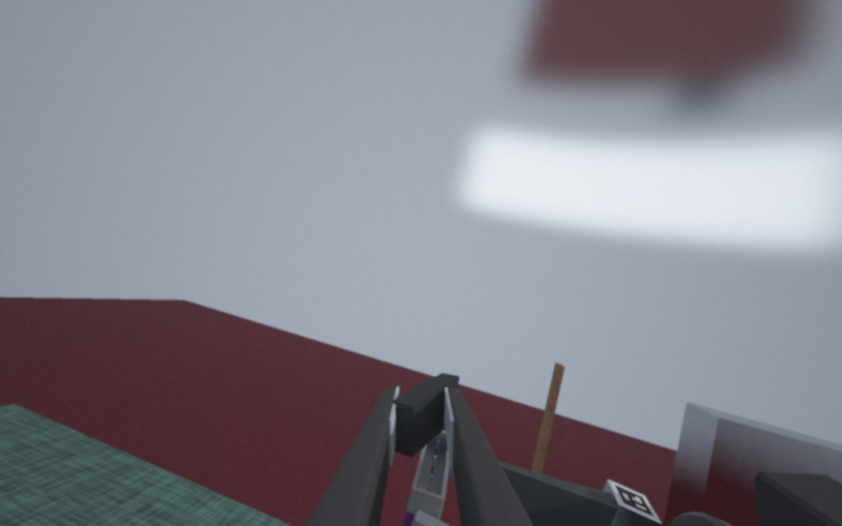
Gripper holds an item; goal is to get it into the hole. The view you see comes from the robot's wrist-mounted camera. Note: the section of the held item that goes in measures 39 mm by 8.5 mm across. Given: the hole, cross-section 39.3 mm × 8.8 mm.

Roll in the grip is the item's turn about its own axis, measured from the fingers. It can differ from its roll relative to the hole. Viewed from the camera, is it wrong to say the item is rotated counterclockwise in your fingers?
Yes
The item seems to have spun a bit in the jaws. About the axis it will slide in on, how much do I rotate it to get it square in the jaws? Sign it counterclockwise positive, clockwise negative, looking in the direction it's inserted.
30.2°
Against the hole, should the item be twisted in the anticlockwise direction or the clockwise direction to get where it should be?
anticlockwise
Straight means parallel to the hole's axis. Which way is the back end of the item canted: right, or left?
It's canted left.
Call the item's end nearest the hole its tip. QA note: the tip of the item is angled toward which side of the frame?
Right
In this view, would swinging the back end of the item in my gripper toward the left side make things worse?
Yes
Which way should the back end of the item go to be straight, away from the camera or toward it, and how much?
Toward the camera, 3.3 degrees.
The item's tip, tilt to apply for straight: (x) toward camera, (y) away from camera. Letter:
y
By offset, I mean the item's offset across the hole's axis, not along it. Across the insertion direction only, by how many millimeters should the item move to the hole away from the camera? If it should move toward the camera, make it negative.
-3.5 mm
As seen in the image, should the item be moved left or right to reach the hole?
Right
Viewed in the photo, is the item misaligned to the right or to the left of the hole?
Left
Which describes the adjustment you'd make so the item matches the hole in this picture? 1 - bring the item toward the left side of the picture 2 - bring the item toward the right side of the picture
2
